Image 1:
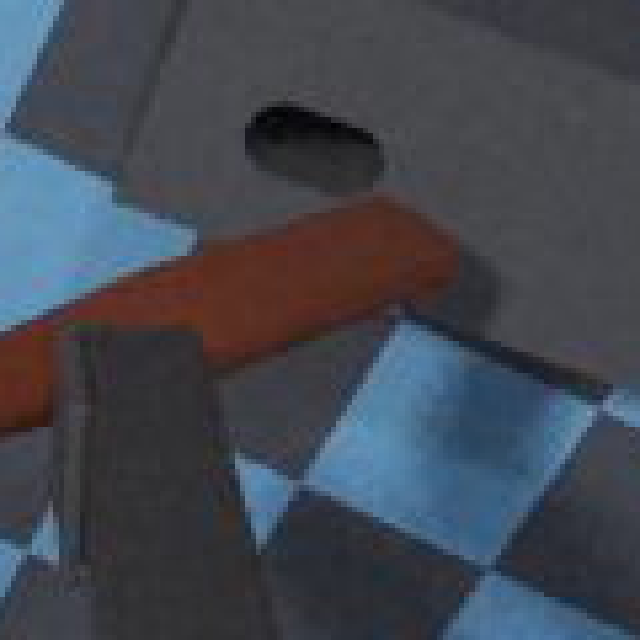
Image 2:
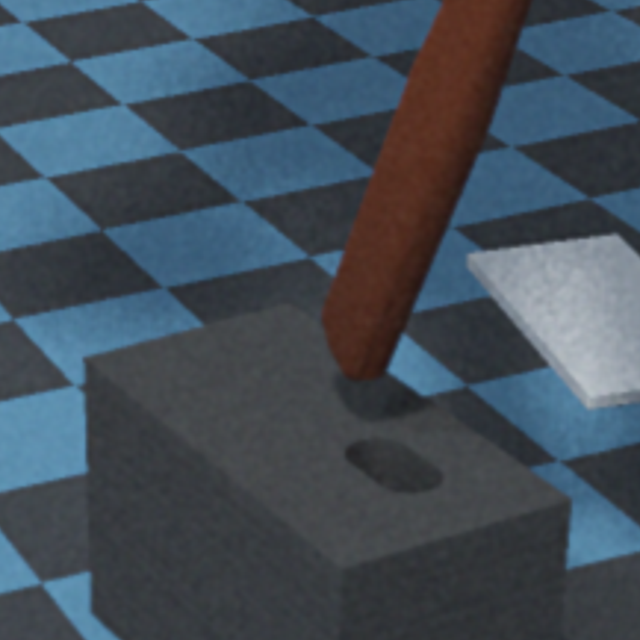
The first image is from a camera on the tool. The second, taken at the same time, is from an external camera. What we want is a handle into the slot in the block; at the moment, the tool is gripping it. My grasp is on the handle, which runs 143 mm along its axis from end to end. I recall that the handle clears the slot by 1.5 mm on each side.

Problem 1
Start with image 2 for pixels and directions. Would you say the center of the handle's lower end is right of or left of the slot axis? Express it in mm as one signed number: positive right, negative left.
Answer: -6.6
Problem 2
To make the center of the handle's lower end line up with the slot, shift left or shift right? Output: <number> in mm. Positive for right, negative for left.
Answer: 6.6
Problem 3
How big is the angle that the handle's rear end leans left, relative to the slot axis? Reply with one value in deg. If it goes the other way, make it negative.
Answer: -12.6
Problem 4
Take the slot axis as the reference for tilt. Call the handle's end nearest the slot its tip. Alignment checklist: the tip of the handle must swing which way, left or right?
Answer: right
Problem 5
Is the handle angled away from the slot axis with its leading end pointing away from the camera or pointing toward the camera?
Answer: away
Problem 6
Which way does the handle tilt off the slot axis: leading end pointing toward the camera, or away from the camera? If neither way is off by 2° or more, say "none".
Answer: away
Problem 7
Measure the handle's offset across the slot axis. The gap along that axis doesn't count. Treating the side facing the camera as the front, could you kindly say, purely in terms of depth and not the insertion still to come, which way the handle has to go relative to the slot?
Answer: Toward the front
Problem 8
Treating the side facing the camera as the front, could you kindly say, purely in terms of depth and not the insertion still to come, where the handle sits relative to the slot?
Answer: Behind it
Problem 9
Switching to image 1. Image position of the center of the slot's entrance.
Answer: (314, 151)
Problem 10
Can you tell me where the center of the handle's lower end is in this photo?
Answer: (422, 235)
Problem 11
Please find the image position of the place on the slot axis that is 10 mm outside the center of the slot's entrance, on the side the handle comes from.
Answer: (311, 186)
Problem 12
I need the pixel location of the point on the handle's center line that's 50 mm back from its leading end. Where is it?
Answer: (194, 317)
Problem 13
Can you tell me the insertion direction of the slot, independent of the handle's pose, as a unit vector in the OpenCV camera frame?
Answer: [0.18, -0.48, 0.86]
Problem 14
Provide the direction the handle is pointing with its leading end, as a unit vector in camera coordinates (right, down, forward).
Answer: [0.59, -0.20, 0.78]
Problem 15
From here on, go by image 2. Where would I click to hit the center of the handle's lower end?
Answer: (347, 357)
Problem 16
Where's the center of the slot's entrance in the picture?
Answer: (393, 465)
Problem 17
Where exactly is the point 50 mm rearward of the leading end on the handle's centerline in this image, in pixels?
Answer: (448, 104)
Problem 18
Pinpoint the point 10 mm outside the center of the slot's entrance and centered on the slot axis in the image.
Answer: (396, 397)
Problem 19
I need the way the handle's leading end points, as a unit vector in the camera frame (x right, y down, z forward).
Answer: [-0.09, 0.46, 0.88]
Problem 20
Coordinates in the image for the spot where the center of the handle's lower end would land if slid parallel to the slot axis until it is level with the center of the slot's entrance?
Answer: (345, 423)
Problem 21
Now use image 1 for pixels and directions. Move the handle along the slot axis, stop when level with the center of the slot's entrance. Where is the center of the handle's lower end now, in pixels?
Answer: (421, 198)
